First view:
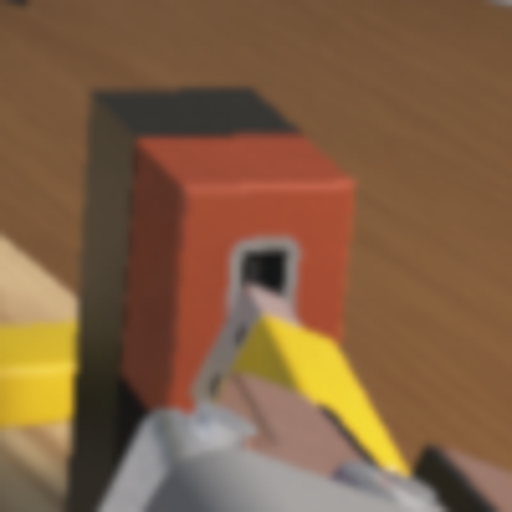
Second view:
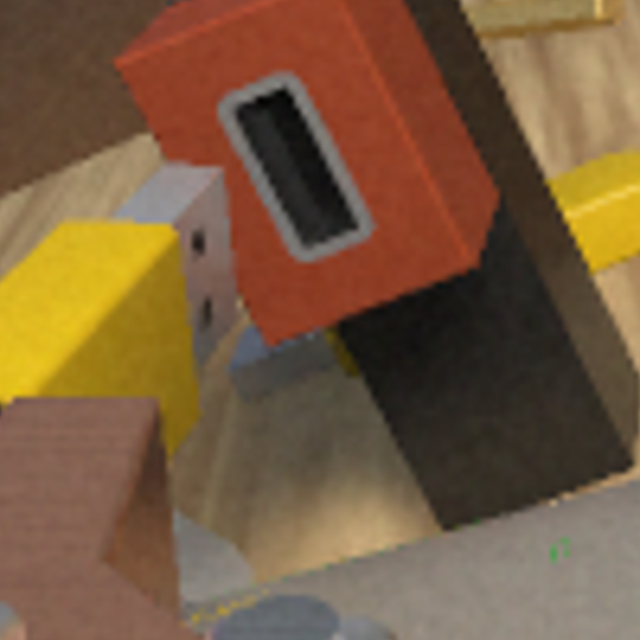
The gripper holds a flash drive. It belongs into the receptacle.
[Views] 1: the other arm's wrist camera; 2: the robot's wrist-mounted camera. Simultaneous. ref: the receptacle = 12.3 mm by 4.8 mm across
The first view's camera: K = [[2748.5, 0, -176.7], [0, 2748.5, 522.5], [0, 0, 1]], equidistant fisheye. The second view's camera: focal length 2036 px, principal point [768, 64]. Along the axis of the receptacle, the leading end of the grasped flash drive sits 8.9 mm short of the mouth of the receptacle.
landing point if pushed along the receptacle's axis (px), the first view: [208, 311]
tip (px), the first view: [237, 345]
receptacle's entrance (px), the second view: [296, 168]
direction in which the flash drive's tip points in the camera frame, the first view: [-0.05, -0.43, 0.90]
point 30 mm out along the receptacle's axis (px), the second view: [191, 341]
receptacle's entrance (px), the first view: [260, 308]
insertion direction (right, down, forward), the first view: [-0.19, -0.43, 0.88]
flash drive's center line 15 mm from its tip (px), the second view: [114, 342]
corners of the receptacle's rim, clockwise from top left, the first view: [242, 250], [288, 248], [278, 365], [232, 367]
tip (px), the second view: [202, 241]
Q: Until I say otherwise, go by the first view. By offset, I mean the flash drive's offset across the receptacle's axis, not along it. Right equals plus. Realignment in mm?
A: 5 mm
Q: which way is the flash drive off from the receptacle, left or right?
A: left
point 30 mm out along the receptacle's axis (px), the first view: [370, 431]
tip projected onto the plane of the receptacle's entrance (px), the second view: [232, 196]
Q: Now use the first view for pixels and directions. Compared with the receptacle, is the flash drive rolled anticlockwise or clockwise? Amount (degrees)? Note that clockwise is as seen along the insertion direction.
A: clockwise, 22°
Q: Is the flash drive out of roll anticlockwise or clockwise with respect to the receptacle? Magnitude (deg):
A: clockwise, 22°
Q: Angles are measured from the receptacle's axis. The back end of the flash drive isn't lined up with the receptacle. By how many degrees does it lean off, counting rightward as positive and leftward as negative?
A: -8°
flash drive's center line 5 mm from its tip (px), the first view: [247, 366]
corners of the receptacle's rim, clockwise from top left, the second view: [229, 108], [287, 84], [361, 227], [304, 250]
